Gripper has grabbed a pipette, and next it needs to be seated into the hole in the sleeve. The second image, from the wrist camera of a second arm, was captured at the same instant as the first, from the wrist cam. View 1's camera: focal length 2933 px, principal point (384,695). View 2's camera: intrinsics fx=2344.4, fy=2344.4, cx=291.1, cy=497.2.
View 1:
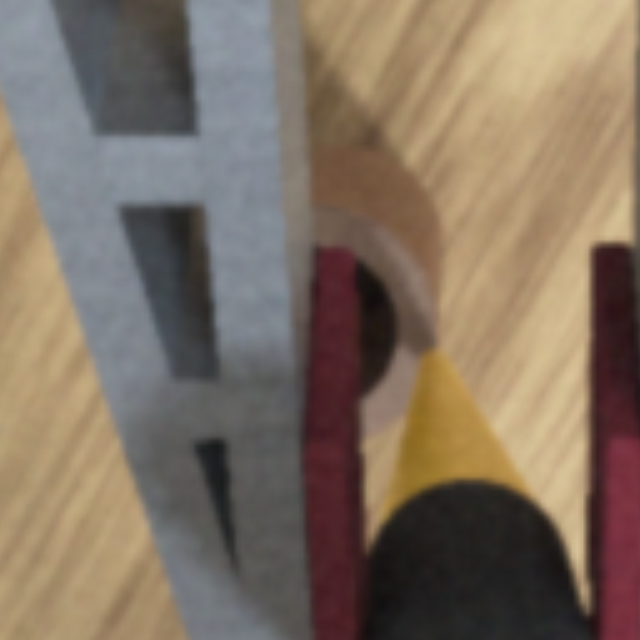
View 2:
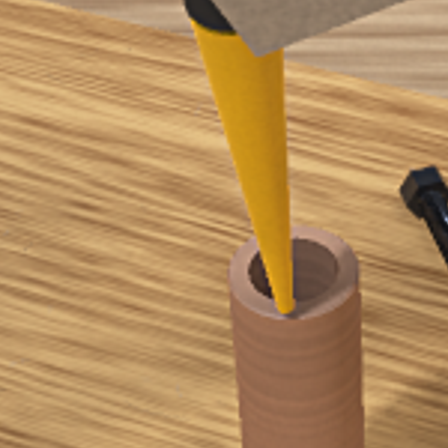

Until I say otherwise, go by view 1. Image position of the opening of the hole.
(314,330)
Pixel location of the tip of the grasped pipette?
(434,364)
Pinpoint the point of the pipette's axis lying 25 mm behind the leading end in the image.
(447,446)
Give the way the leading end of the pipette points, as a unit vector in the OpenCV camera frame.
[-0.02, -0.32, 0.95]
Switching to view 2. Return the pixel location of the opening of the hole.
(293,269)
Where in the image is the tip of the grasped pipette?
(285,307)
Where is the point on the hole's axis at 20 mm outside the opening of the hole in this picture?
(287,162)
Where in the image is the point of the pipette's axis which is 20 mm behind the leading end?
(268,205)
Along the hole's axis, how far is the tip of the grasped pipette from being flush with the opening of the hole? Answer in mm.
2.1 mm
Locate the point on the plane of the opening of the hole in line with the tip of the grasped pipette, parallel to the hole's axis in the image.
(286,317)
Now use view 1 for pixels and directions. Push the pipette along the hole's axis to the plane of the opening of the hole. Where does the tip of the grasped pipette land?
(434,360)
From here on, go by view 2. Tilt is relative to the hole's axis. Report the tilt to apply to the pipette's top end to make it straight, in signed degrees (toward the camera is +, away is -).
-3.0°
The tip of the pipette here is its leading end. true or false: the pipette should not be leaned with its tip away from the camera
true
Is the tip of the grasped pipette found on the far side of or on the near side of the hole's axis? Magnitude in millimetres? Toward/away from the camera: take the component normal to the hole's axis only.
9.2 mm to the near side
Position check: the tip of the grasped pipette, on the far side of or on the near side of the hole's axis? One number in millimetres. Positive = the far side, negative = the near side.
-9.2
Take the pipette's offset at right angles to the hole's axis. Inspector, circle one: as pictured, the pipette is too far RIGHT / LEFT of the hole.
Left
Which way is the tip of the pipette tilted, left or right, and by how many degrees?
Right, 4.0 degrees
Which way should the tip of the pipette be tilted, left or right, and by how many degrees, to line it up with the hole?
Left, 4.0 degrees
